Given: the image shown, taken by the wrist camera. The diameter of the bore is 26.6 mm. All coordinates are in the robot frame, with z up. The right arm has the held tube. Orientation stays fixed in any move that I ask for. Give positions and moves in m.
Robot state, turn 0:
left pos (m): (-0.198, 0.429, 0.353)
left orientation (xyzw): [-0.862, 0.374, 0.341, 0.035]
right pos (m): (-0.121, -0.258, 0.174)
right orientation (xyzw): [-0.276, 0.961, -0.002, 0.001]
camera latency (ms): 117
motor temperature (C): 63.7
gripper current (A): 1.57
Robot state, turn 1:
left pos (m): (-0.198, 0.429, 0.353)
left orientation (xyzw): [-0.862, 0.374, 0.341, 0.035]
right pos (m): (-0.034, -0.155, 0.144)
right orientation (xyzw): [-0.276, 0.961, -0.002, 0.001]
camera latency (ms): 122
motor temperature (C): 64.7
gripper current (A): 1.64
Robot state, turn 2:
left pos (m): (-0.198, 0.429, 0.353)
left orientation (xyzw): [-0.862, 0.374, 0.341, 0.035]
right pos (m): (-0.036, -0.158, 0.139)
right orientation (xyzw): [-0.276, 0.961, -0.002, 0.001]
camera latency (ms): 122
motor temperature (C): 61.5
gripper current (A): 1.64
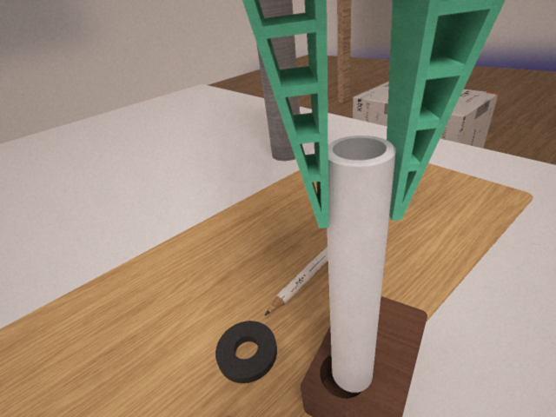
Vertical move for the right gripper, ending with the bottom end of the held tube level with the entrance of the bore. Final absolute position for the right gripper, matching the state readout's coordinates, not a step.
(-0.036, -0.158, 0.137)
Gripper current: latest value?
1.64 A
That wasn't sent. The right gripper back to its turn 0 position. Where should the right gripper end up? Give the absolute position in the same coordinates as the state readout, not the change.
(-0.121, -0.258, 0.174)
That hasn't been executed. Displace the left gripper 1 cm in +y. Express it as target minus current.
(0.000, 0.010, 0.000)
